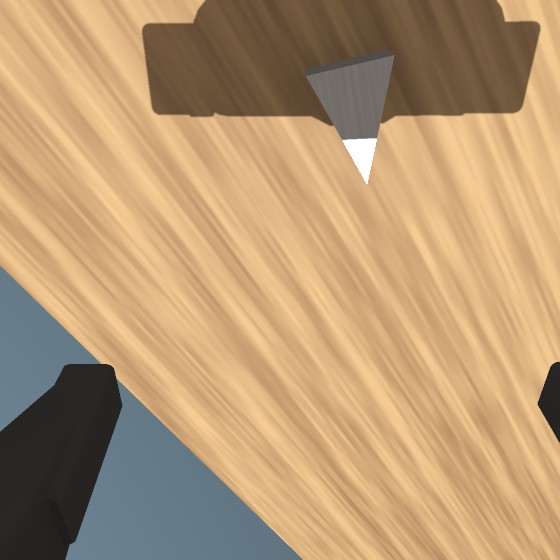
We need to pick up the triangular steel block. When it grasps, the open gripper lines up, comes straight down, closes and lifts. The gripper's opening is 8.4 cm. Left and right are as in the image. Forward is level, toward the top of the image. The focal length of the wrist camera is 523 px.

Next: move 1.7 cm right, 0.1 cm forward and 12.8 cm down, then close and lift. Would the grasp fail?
No

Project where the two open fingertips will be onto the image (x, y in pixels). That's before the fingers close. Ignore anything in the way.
(241, 164) and (448, 163)

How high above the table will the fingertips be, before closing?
0.7 cm

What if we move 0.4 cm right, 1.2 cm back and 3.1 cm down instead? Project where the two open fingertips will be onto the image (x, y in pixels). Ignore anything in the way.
(172, 336) and (495, 334)

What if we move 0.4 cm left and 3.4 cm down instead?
(138, 293) and (470, 291)
